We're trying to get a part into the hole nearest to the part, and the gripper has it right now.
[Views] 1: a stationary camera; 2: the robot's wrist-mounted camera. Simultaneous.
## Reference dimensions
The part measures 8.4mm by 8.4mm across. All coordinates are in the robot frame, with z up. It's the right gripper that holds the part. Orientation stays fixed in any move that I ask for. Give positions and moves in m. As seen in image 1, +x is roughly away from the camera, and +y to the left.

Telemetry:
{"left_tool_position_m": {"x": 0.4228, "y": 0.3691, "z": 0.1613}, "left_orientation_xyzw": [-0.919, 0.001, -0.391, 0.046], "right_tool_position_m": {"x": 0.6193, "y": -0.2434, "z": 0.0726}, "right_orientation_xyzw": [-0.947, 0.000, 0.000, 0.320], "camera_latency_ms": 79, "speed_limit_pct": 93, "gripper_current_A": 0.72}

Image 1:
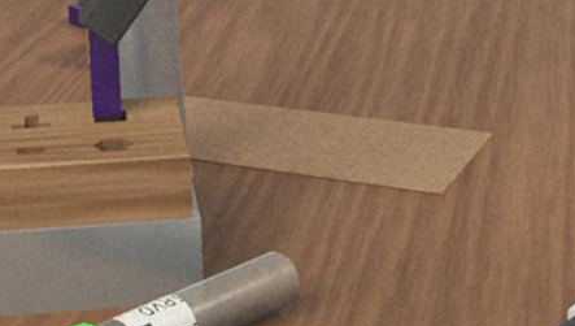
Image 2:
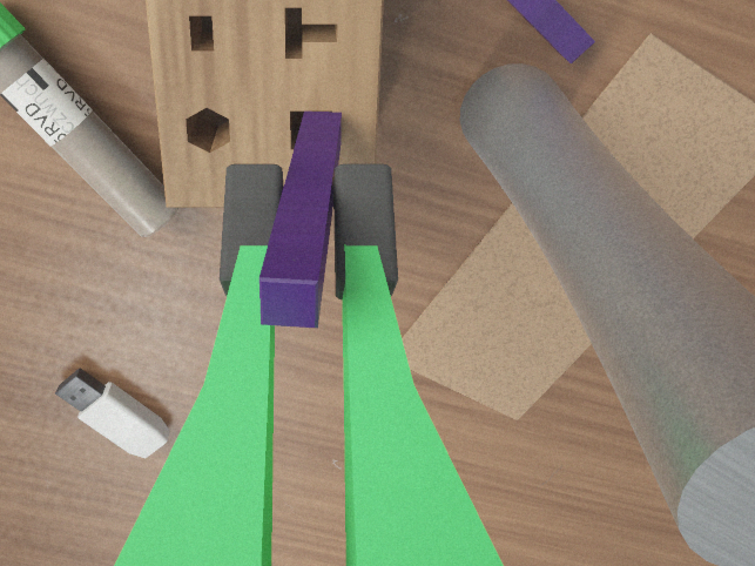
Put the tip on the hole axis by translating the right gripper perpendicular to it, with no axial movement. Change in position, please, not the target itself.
{"x": -0.0027, "y": -0.0009, "z": 0.0000}
